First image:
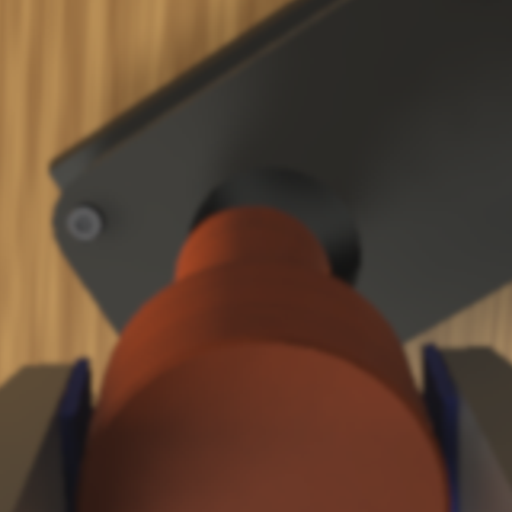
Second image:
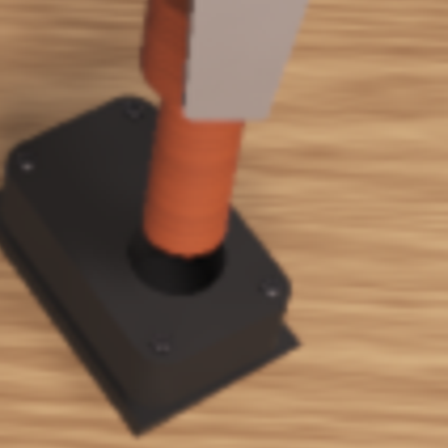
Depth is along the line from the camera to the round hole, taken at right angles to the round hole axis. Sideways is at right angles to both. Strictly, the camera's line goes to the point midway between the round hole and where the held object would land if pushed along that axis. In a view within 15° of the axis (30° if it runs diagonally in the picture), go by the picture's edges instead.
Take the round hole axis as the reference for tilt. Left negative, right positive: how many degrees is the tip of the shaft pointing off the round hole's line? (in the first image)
-8°
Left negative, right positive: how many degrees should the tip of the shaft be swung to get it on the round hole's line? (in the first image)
8°
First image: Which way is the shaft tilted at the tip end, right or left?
Left
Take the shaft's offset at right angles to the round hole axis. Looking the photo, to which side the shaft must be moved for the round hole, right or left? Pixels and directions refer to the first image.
Right
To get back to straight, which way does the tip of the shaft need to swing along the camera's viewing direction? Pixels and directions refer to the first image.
Toward the camera
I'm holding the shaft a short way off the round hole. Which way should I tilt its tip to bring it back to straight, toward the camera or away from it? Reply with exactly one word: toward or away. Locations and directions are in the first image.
toward
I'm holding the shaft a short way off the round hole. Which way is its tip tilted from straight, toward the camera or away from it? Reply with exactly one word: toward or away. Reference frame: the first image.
away
